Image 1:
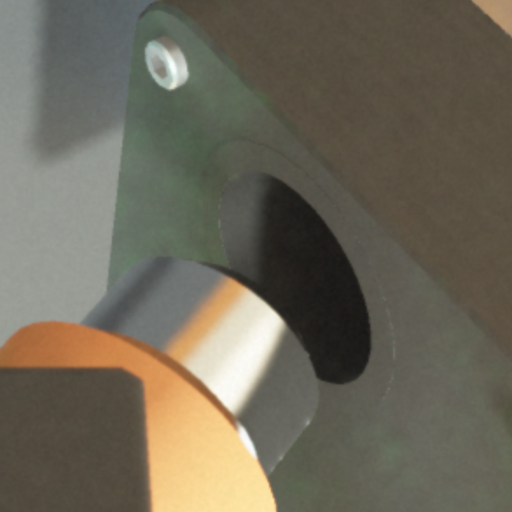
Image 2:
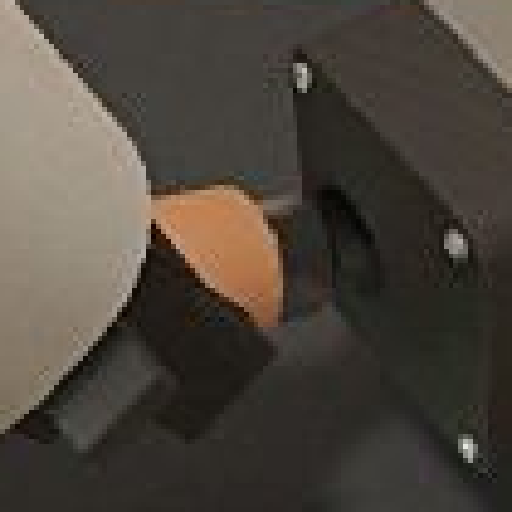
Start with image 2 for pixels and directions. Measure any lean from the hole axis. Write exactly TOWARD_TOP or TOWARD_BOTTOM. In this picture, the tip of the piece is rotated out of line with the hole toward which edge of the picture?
TOWARD_BOTTOM
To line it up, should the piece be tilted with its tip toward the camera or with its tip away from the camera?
Tilt it 15° with its tip toward the camera.
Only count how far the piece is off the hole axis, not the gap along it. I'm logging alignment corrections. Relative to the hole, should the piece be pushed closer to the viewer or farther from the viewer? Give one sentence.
It should be pushed farther from the viewer.
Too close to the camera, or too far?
Too close.
